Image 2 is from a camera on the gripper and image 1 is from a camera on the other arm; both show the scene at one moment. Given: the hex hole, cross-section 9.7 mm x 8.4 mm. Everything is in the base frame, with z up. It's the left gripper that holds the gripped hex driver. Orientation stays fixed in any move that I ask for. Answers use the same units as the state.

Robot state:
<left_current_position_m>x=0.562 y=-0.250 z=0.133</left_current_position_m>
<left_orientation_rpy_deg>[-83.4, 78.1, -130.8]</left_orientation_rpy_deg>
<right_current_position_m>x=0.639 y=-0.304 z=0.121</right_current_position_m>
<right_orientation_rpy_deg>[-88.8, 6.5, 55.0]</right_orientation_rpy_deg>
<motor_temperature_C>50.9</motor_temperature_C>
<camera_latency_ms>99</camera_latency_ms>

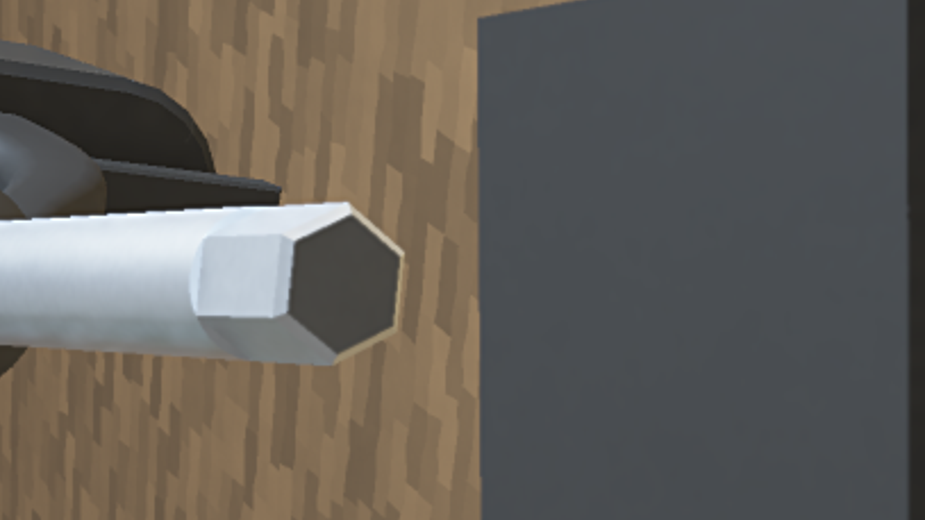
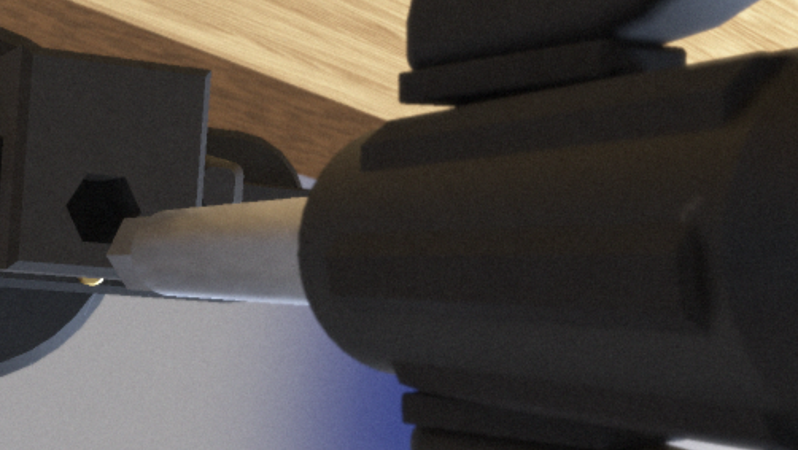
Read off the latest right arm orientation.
[-88.8, 6.5, 55.0]
